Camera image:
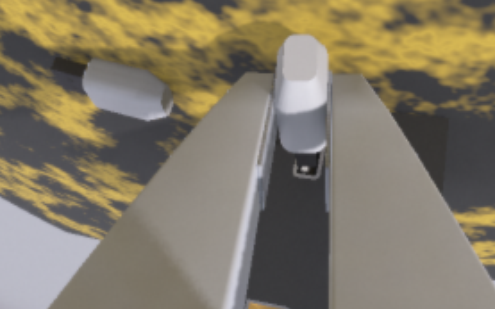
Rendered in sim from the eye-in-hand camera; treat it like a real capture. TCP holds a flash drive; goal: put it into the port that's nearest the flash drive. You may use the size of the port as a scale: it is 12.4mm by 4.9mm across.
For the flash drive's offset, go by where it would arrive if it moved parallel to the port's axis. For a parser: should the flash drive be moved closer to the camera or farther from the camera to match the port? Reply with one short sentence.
It should be moved farther from the camera.
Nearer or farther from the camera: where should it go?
farther
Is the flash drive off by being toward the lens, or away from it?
Toward the lens, 1.2 mm.
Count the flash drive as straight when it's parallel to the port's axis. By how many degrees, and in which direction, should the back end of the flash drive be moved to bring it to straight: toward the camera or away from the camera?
4°, toward the camera
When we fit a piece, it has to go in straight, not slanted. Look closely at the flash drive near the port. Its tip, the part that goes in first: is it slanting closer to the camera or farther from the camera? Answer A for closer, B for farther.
A
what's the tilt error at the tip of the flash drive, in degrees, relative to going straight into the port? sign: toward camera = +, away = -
+4°
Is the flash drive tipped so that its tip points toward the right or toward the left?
Its tip points toward the left.
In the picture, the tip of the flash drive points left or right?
left
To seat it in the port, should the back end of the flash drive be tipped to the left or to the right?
left
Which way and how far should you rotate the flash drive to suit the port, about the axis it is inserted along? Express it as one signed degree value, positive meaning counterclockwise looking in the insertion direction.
-10°
